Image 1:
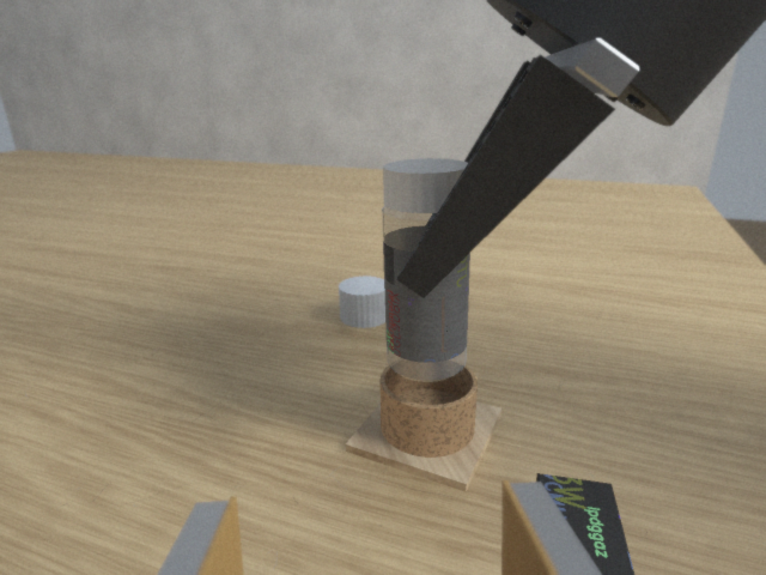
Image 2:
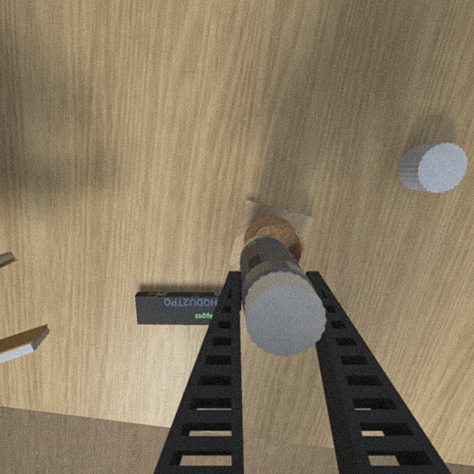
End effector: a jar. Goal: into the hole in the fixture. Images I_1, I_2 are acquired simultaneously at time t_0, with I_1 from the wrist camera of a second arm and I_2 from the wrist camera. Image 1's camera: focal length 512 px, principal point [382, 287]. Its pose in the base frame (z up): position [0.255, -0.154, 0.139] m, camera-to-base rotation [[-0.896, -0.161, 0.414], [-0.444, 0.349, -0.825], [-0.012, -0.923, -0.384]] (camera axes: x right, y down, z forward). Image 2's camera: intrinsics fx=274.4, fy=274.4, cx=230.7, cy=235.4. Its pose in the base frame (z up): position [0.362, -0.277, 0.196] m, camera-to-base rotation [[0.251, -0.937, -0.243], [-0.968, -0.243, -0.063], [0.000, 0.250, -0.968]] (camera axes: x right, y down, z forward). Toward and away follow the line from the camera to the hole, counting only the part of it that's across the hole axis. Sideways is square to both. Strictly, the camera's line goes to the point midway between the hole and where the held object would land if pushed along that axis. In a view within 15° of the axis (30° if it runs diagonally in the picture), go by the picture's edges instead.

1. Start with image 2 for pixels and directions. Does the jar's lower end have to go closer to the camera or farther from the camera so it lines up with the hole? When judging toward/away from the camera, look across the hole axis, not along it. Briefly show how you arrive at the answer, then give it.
Image 2: leading end at [263, 257], hole at [274, 251]
Image 1: leading end at [426, 363], hole at [428, 378]
Let g be the gap along the axis, d the offset away from image 2's camera, and s the offset to the right in image 2
s ≈ -7.9 mm
In image 2 it looks 0.4 mm out along the axis: 0.34 g + 0.94 d + 0.06 s = 0.4
In image 1 it looks 5.7 mm out along the axis: 0.84 g + 0.16 d + 0.51 s = 5.7
Solving: g = 12.2 mm, d = -3.5 mm
=> Farther
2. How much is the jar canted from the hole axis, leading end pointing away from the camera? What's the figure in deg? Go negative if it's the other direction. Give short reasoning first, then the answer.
Leading end at [263, 257]
50 mm back along its center line: [276, 292]
If it were straight, that would be at [277, 295]
The difference has a component of 2.3 px closer to the camera
At about 2.13 px/mm, that's 2.3 / 2.13 = 1.1 mm
Its tail end leans asin(1.1 / 50) = 1° that way, so its leading end points farther from the camera
=> 1
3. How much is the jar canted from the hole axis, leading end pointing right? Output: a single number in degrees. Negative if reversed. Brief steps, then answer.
Leading end at [263, 257]
50 mm back along its center line: [276, 292]
If it were straight, that would be at [277, 295]
The difference has a component of 0.1 px left
At about 2.34 px/mm, that's 0.1 / 2.34 = 0.0 mm
Its tail end leans asin(0.0 / 50) = 0° that way
=> 0
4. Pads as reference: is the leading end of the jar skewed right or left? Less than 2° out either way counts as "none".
none
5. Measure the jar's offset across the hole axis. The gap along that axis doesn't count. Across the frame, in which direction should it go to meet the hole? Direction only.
right
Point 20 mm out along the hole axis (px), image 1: [429, 334]
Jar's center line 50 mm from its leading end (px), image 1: [426, 234]
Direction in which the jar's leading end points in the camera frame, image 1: [0.03, 0.92, 0.39]
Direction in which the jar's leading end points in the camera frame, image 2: [0.01, -0.23, 0.97]
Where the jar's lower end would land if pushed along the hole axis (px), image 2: [261, 251]
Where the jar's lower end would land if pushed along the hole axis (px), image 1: [425, 390]
